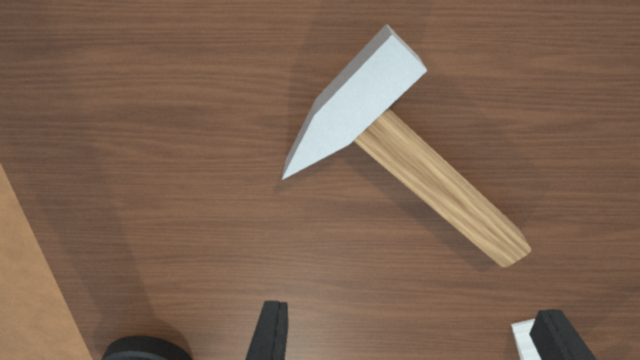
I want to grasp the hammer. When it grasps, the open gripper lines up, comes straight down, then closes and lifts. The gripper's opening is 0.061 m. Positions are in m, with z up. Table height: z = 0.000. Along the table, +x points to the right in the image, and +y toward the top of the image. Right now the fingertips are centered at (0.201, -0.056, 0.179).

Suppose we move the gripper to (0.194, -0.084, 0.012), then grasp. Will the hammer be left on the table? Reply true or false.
true

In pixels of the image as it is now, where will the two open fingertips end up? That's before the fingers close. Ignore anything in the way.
(303, 132) and (401, 134)

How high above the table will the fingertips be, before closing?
0.012 m
